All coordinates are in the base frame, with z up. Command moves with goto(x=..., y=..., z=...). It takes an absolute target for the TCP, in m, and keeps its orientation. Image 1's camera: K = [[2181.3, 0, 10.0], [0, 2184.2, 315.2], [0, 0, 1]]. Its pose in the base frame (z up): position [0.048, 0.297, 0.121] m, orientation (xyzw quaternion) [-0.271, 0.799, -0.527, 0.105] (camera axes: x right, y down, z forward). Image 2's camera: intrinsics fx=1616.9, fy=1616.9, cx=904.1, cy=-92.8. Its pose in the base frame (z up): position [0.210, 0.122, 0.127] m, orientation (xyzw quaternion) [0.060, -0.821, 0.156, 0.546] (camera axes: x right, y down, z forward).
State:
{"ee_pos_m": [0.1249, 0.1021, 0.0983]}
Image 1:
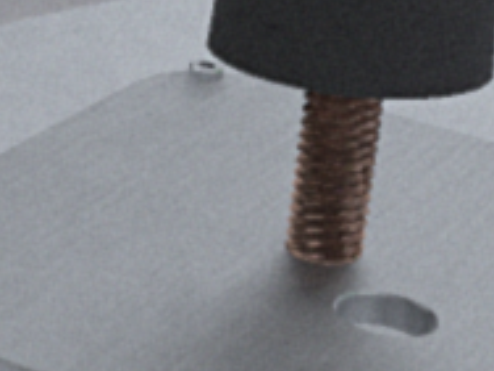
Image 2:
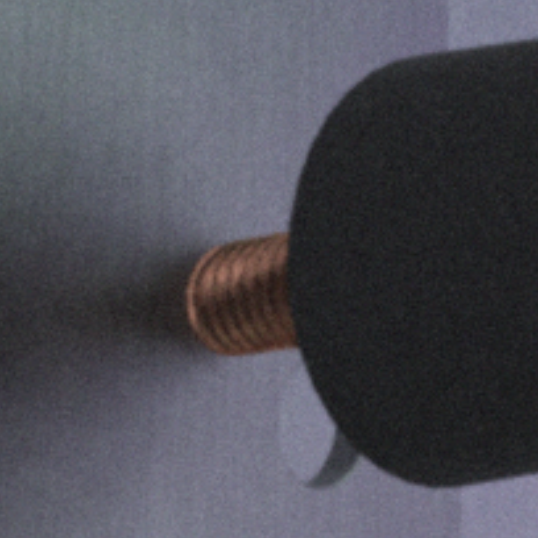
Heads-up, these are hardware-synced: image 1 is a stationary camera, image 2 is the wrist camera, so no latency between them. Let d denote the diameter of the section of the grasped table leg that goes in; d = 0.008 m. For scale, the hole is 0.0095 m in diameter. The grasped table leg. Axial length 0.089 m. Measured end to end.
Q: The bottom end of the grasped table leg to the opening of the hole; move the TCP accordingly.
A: goto(x=0.1144, y=0.1101, z=0.0979)
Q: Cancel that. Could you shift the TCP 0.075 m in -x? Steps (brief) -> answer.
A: Now at [0.1249, 0.1021, 0.0983]
Move by [-0.0750, 0.0000, 0.0000]
x: 0.1249 - 0.0750 = 0.0499
y: 0.1021 + 0.0000 = 0.1021
z: 0.0983 + 0.0000 = 0.0983
Answer: goto(x=0.0499, y=0.1021, z=0.0983)
